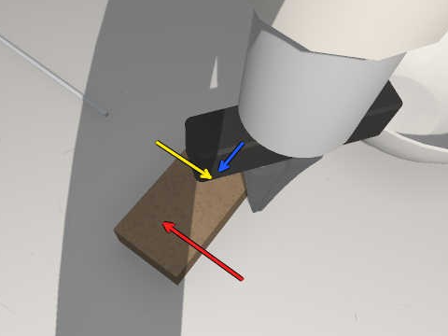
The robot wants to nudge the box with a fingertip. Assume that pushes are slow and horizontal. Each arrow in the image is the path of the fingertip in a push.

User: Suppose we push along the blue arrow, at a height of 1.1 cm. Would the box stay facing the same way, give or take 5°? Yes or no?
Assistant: Yes
